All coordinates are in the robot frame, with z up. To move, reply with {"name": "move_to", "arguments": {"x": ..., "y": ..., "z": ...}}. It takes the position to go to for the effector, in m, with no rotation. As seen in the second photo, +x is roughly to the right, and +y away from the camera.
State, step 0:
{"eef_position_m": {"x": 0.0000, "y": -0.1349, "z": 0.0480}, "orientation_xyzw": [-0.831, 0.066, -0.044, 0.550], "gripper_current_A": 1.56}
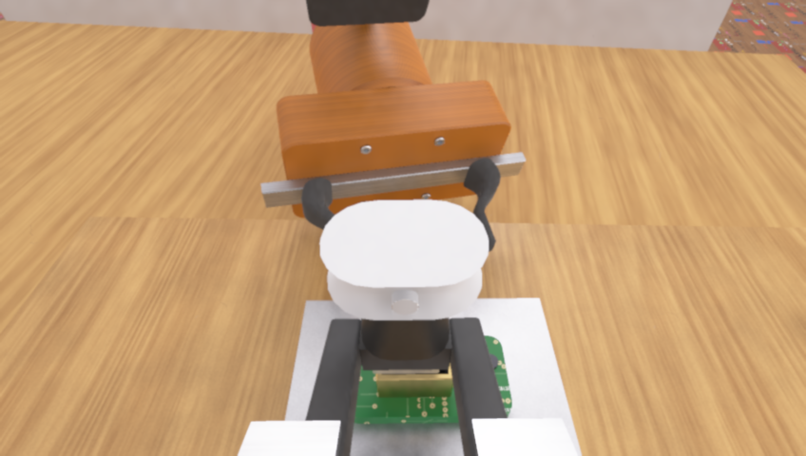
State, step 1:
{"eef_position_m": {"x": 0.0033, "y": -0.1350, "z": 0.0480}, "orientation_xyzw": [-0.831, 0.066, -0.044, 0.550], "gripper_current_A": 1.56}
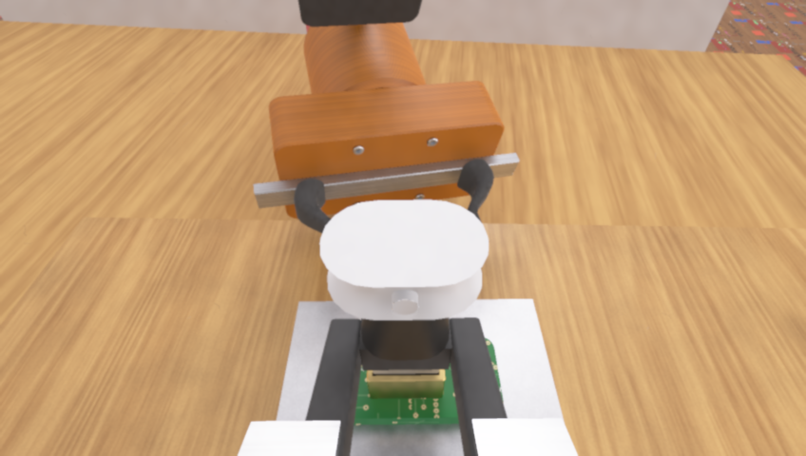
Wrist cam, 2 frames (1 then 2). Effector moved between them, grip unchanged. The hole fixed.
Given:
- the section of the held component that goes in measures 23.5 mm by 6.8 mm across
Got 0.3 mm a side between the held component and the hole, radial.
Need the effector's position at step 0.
{"x": 0.0000, "y": -0.1349, "z": 0.0480}

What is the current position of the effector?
{"x": 0.0033, "y": -0.1350, "z": 0.0480}
